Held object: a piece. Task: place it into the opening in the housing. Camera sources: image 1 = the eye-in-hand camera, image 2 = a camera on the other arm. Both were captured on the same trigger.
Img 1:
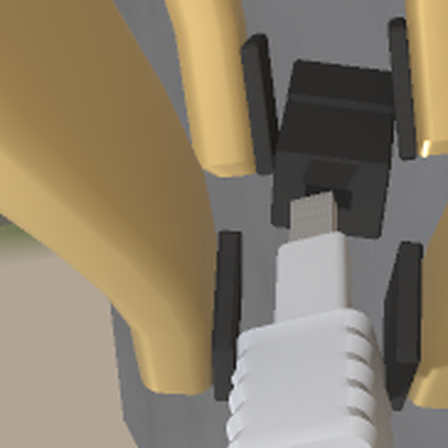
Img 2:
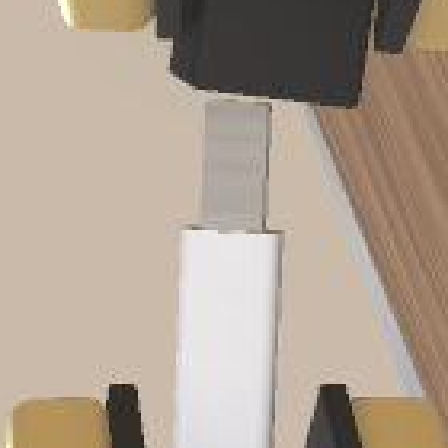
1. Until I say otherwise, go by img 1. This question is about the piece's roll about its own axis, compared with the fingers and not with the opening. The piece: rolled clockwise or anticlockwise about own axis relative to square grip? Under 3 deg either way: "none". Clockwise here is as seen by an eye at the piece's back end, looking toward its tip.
Anticlockwise

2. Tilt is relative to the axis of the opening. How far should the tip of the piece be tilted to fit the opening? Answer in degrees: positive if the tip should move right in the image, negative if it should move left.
+4.4°

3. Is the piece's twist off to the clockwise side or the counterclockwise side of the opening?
counterclockwise

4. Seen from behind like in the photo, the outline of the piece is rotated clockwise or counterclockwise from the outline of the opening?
counterclockwise

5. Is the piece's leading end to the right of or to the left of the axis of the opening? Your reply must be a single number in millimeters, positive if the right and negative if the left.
-1.7

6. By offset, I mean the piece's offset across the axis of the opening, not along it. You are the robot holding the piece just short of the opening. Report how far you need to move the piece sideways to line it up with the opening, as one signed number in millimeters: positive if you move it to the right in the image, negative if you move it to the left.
+1.7 mm

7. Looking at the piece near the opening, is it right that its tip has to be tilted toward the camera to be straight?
Yes

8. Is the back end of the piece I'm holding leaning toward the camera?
Yes.

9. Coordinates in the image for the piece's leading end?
[314, 203]

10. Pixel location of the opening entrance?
[328, 198]

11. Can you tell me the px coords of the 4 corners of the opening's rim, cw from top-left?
[307, 186], [352, 191], [350, 210], [305, 204]

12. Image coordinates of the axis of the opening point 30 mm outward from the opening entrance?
[305, 358]

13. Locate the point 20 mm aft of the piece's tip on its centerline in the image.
[313, 295]

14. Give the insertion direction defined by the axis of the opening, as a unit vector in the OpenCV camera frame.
[0.09, -0.73, 0.68]

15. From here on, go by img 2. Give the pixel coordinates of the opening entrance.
[261, 91]

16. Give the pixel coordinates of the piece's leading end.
[238, 102]

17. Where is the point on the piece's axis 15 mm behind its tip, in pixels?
[230, 279]

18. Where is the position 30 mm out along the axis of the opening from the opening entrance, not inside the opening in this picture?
[210, 435]

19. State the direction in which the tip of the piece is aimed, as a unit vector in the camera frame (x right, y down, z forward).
[0.05, -1.00, -0.06]

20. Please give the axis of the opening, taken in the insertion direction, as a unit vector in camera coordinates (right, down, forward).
[0.15, -0.98, -0.12]

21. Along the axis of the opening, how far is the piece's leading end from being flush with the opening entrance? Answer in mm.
1.2 mm

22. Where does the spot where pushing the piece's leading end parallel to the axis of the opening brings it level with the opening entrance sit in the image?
[240, 88]

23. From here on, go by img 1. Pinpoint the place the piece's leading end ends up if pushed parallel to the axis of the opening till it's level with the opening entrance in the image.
[315, 198]

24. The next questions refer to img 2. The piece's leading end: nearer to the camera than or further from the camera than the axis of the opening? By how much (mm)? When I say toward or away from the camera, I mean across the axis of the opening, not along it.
0.1 mm nearer

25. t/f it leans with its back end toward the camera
true
